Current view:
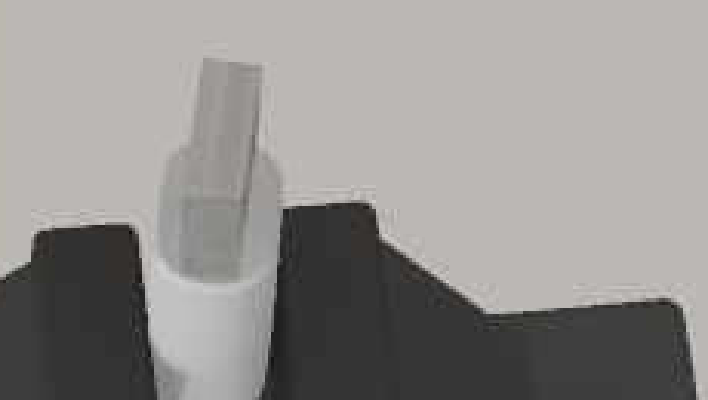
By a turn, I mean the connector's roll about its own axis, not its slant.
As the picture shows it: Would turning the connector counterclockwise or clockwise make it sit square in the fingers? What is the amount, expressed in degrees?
14.5 deg counterclockwise
